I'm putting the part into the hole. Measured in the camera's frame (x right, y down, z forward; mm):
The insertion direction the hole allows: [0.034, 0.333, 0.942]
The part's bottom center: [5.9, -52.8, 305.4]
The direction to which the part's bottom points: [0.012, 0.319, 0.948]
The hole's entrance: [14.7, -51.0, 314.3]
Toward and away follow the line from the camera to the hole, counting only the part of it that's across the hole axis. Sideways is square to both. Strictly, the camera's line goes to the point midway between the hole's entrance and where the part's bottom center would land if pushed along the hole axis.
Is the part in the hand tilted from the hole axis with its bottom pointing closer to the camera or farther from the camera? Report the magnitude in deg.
farther, 1°

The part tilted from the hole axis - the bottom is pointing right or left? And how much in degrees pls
left, 1°

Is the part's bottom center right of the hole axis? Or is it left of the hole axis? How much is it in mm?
left, 8.5 mm

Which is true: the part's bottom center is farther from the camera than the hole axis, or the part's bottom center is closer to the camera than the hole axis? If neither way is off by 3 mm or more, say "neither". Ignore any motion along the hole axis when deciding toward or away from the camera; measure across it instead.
neither
